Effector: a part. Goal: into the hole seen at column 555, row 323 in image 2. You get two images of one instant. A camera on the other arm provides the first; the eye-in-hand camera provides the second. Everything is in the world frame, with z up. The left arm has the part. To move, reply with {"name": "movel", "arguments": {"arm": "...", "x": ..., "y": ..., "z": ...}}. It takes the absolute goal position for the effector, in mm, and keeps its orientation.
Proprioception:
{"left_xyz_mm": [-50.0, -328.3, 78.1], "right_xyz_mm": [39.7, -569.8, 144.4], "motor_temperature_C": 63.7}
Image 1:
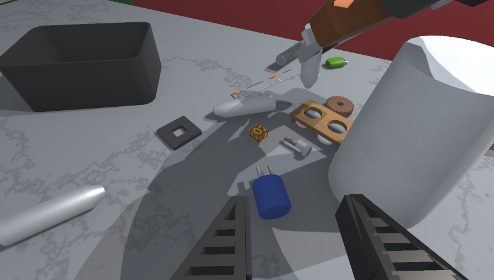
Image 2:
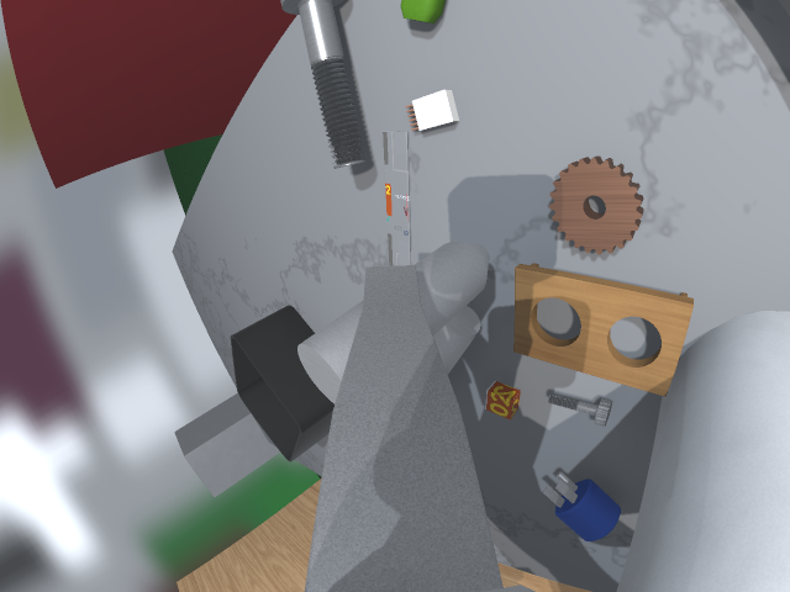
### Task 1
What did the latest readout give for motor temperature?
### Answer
63.7 C
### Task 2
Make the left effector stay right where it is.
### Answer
{"name": "movel", "arguments": {"arm": "left", "x": -50.0, "y": -328.3, "z": 78.1}}
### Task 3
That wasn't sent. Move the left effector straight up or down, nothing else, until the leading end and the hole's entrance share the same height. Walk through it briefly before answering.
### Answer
Now at [-50.0, -328.3, 78.1]
Move by [0.0, 0.0, -10.5]
x: -50.0 + 0.0 = -50.0
y: -328.3 + 0.0 = -328.3
z: 78.1 - 10.5 = 67.6
So: {"name": "movel", "arguments": {"arm": "left", "x": -50.0, "y": -328.3, "z": 67.6}}
